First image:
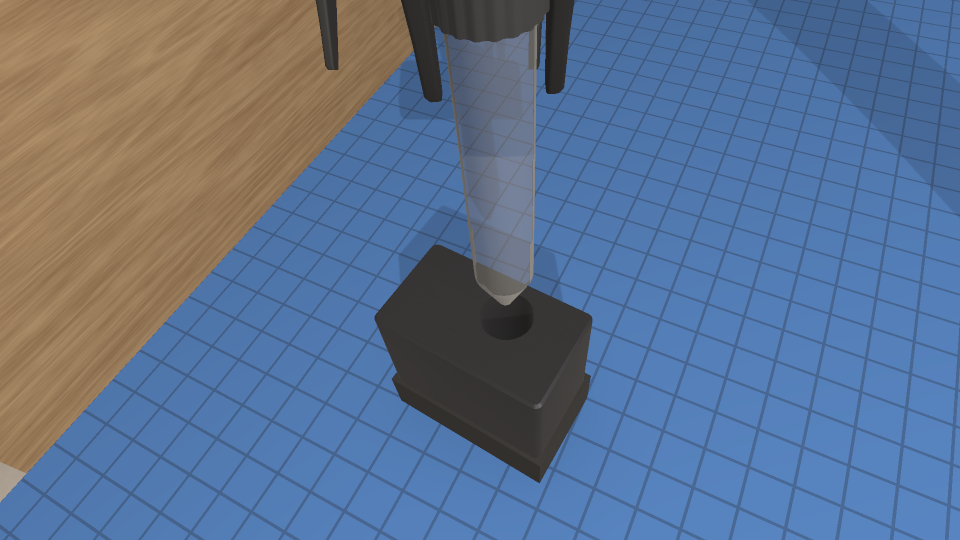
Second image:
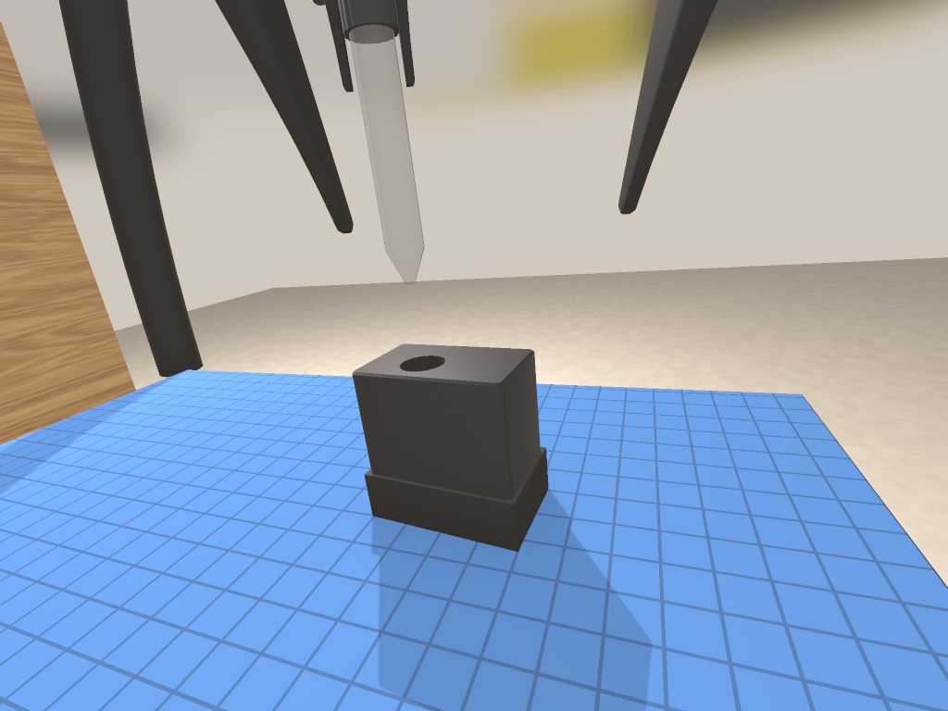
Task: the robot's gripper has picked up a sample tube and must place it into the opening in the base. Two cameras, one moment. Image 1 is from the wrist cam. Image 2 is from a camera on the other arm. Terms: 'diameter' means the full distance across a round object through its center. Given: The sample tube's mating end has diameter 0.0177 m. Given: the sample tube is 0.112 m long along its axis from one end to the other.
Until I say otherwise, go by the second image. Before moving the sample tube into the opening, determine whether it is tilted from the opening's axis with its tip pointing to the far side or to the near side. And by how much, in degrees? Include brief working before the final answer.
If it were straight, the sample tube would be seen about 82° from end-on
It's seen about 82° from end-on
Its rear end leans 82 - 82 = 0°
Answer: 0°
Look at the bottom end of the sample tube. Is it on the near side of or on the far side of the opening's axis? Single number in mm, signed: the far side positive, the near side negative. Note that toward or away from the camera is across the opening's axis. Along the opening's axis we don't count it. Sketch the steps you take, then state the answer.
The second image: tip at (410, 283), opening at (422, 363)
The first image: tip at (505, 299), opening at (506, 315)
Let g be the gap along the axis, d the offset away from the second image's camera, and s the offset to the right in the second image
s ≈ -0.2 mm
In the second image it looks 37.3 mm out along the axis: 0.95 g + 0.32 d = 37.3
In the first image it looks 5.2 mm out along the axis: 0.52 g - 0.85 d + 0.01 s = 5.2
Solving: g = 34.3 mm, d = 14.8 mm
Answer: 14.8
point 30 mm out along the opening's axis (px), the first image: (503, 269)
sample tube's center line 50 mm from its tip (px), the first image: (499, 193)
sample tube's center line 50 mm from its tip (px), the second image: (392, 168)
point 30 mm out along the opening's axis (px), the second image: (413, 298)
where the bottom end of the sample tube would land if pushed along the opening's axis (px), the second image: (420, 353)
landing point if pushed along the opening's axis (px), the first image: (509, 350)
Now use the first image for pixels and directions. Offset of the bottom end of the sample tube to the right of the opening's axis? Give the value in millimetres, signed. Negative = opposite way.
0.0
